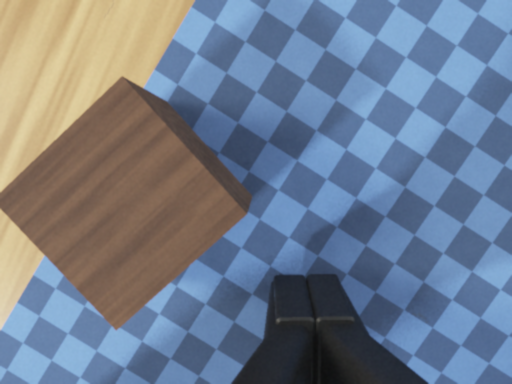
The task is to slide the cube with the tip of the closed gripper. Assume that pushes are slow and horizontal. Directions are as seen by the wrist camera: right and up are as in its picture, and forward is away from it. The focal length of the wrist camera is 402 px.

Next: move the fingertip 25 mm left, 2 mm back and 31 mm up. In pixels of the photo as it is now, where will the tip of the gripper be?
[211, 202]

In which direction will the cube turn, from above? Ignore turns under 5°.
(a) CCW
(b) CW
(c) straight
a
